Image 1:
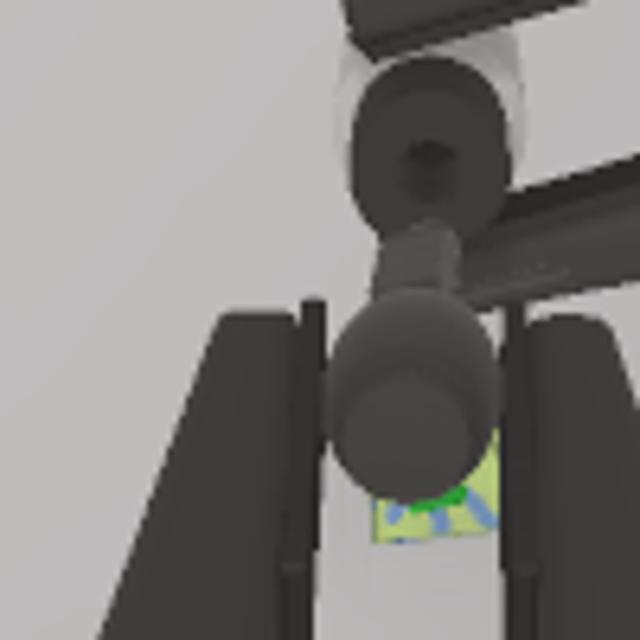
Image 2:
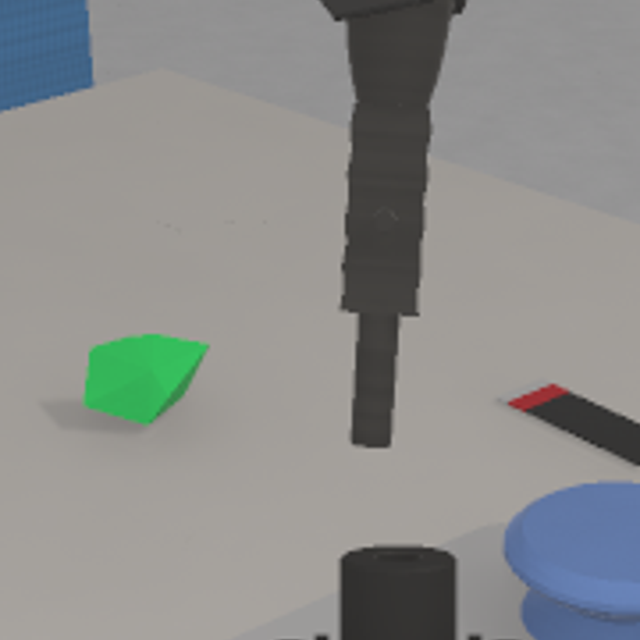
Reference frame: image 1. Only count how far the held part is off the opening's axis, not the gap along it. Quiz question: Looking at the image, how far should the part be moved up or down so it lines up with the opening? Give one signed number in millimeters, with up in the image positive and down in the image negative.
+2.8 mm

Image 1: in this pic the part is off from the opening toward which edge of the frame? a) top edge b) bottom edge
b

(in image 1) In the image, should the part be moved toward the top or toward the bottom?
Top

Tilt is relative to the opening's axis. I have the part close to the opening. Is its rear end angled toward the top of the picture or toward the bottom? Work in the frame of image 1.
Top
